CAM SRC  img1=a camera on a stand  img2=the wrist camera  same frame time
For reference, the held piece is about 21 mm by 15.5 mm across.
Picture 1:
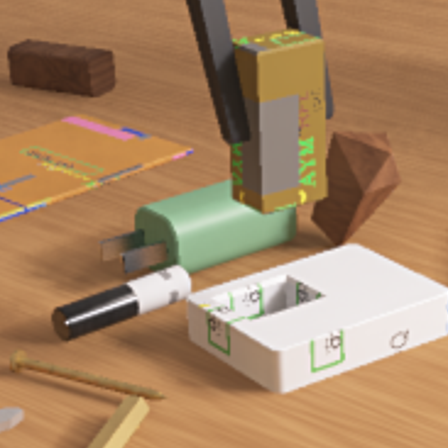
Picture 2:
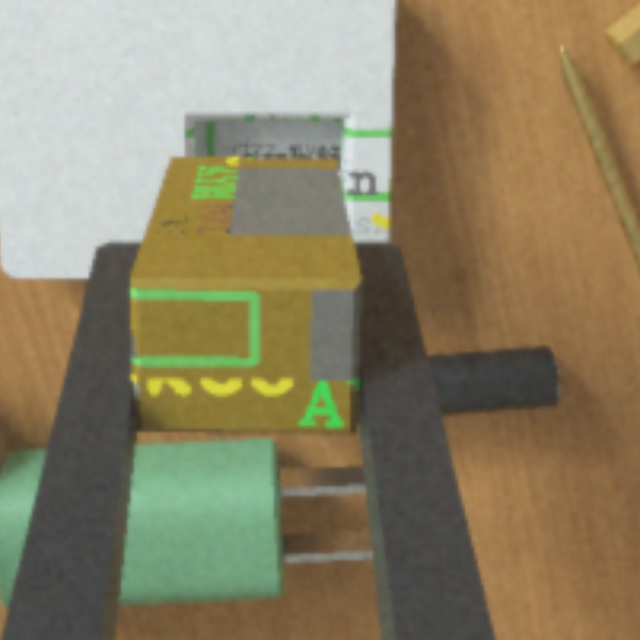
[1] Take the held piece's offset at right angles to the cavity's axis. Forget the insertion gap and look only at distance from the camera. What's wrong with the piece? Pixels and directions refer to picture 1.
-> Too close to the camera.
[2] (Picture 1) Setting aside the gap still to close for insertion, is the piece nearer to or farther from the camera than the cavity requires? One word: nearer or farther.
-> nearer
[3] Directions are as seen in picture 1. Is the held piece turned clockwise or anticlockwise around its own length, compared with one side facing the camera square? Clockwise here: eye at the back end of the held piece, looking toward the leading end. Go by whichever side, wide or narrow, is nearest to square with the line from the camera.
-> Anticlockwise
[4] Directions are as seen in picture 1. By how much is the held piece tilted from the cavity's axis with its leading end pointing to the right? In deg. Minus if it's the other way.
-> -0.6
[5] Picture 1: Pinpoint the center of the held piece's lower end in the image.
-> (279,200)
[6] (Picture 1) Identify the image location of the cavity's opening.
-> (269,296)
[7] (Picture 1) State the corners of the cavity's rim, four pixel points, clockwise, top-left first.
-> (217,297), (285,276), (321,295), (252,318)
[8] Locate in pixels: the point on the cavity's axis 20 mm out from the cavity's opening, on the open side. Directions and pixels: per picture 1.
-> (266,231)
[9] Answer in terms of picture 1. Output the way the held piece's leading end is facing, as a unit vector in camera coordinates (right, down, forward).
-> [0.04, 0.87, 0.48]
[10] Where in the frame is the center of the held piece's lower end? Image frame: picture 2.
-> (253,214)
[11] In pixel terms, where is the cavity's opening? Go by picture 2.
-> (269,178)
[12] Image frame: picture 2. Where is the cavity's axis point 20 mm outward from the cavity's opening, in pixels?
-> (271,216)
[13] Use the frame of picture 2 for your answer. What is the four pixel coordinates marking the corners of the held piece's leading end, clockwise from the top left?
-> (177,161), (329,162), (327,265), (179,264)
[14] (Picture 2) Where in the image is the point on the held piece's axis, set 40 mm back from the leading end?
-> (246,339)
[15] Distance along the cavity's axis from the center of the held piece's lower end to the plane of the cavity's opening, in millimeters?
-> 29.8 mm
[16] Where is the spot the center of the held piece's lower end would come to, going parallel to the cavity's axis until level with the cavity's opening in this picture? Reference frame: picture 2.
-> (253,156)
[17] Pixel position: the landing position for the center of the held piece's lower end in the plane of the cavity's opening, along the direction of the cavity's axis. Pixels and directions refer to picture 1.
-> (283,298)
